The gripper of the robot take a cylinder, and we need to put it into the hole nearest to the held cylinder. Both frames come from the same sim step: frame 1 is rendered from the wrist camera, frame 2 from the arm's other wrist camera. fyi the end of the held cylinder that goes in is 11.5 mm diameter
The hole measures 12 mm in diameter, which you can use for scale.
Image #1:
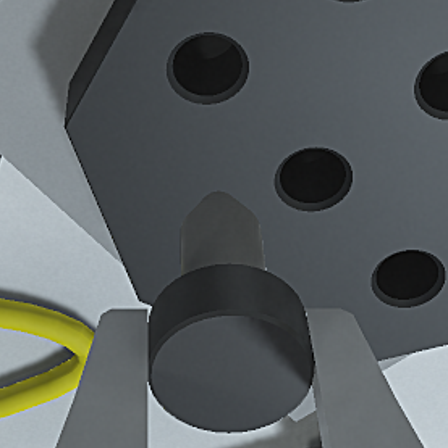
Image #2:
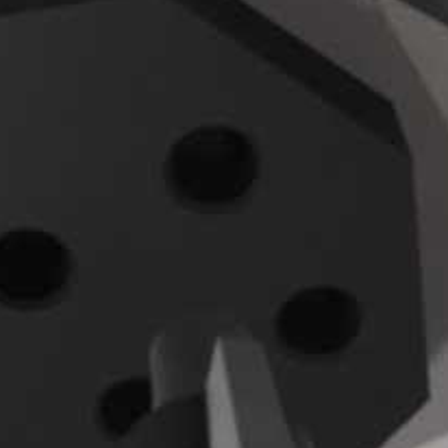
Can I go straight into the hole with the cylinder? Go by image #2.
No. Shift the cylinder 4.0 mm to the right and 1.0 mm further from the camera. Then push it straight in.
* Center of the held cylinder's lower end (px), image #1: (218, 205)
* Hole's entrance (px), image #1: (207, 69)
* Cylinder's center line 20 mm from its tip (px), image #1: (224, 293)
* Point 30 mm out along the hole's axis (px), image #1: (217, 166)
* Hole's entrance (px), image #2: (215, 170)
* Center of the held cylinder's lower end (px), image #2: (199, 317)
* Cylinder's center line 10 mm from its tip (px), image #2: (204, 371)
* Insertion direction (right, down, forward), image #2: [0.00, -0.50, 0.87]
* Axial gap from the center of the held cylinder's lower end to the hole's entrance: 34.0 mm
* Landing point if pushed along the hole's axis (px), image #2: (184, 167)
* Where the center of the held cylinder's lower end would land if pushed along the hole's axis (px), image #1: (207, 89)
